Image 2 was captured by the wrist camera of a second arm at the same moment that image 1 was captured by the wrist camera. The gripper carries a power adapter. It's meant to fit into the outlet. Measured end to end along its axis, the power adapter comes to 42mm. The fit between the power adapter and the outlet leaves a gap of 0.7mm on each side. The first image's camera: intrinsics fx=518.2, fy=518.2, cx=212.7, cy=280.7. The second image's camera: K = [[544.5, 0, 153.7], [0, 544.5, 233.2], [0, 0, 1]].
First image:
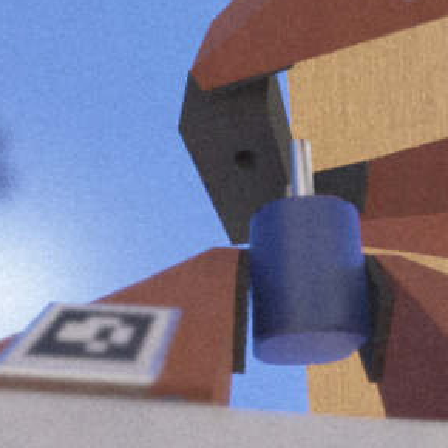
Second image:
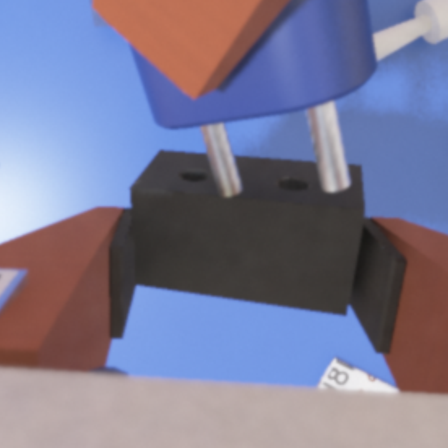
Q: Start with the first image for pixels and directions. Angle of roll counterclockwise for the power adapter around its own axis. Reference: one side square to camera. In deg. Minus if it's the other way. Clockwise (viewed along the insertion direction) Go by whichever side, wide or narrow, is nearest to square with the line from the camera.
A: -8
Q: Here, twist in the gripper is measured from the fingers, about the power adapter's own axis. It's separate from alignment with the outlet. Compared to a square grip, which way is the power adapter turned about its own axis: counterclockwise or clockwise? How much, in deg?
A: 1° clockwise
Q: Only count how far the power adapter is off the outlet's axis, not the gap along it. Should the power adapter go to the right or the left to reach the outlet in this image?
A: The left
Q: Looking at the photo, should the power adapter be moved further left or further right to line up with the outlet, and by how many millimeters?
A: Further left, 8.9 mm
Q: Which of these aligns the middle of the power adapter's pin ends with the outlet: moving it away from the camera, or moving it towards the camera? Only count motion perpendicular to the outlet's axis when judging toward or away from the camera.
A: Away
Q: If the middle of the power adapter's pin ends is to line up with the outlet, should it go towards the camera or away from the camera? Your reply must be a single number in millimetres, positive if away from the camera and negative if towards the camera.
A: +10.4
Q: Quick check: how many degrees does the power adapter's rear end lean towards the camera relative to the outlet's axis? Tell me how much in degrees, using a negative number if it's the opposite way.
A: -16
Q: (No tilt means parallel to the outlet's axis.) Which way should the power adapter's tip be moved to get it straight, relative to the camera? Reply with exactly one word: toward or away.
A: away
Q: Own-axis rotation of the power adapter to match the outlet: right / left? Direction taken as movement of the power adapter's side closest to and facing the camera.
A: Left
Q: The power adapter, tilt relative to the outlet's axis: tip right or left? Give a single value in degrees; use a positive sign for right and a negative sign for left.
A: -4
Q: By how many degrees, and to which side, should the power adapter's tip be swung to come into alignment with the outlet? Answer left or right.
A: 4 degrees, right
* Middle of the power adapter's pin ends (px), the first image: [293, 167]
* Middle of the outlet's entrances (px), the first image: [255, 189]
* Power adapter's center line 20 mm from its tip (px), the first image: [300, 248]
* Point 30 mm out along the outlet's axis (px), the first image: [249, 289]
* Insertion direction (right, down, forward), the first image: [0.09, -0.82, 0.57]
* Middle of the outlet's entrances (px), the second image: [242, 179]
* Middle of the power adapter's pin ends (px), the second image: [280, 191]
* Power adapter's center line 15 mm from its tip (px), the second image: [259, 106]
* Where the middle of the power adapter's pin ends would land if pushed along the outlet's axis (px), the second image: [279, 208]
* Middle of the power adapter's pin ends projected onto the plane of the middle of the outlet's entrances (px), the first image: [293, 157]
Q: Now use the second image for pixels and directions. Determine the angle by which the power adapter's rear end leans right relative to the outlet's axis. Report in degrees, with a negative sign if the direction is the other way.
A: -17
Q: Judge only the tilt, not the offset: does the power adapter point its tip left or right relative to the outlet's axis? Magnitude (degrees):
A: 17° right
